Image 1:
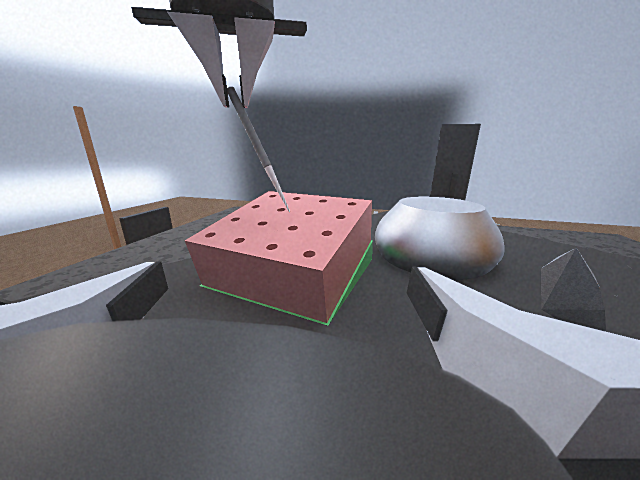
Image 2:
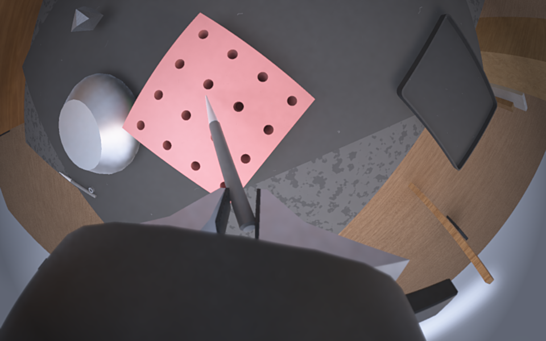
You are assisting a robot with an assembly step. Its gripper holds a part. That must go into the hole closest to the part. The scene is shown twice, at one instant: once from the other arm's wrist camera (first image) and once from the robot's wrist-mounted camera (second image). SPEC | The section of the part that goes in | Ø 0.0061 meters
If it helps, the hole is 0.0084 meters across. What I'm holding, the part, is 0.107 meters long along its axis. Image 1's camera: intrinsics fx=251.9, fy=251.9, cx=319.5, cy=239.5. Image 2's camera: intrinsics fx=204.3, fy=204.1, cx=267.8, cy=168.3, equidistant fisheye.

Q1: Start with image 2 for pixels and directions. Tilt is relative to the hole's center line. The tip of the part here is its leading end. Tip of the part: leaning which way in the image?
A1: Left
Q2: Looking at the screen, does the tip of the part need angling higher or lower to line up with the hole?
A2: Lower
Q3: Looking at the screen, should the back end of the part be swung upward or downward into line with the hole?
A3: upward
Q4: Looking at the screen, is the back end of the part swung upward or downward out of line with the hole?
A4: downward
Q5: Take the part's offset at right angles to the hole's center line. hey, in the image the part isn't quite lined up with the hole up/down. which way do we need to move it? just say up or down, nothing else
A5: up
